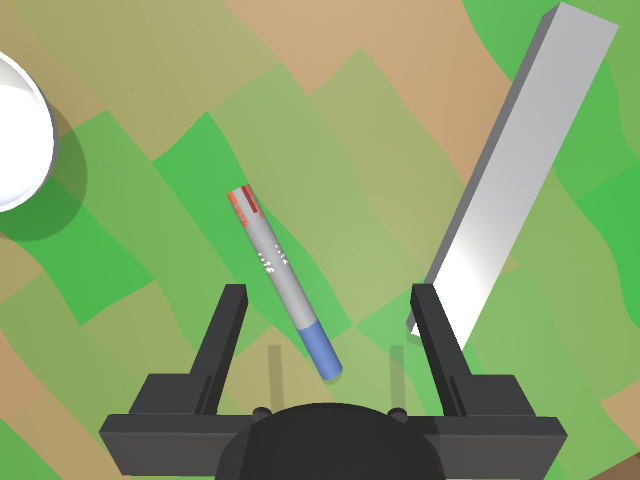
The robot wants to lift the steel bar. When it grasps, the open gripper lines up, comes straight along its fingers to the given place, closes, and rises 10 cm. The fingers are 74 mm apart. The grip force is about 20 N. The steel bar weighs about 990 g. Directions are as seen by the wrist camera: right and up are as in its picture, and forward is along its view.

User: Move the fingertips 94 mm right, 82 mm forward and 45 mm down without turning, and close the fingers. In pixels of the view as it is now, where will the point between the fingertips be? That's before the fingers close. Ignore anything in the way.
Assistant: [462, 340]

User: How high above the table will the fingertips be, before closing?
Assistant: 6 mm

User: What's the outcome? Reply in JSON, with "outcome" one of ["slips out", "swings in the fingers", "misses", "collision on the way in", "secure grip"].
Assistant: {"outcome": "slips out"}
